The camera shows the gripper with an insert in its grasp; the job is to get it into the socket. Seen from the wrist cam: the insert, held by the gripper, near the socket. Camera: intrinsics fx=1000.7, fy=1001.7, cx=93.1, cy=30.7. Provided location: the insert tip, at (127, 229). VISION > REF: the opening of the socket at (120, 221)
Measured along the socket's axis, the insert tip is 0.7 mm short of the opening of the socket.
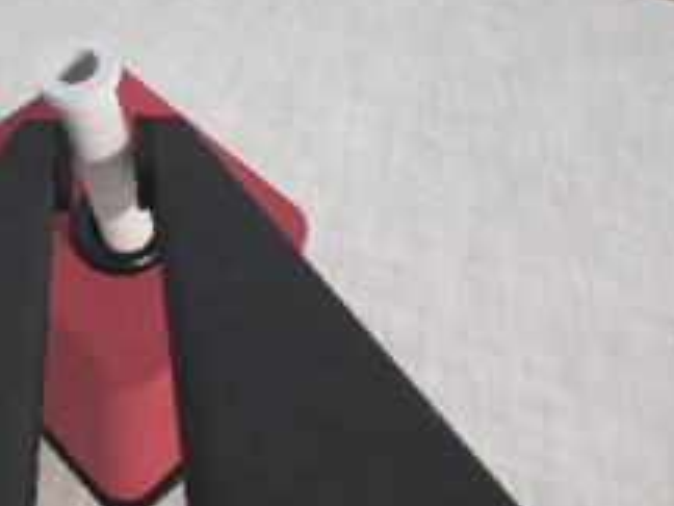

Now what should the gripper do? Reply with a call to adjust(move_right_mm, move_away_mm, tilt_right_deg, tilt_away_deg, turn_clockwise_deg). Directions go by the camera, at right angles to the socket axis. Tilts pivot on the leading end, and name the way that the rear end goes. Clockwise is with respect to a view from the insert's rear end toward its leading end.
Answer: adjust(-0.9, 1.8, 10, 0, 0)
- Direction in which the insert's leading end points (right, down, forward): [0.20, 0.69, 0.70]
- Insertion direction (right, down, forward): [0.02, 0.70, 0.72]
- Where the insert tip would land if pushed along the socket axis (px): (127, 233)
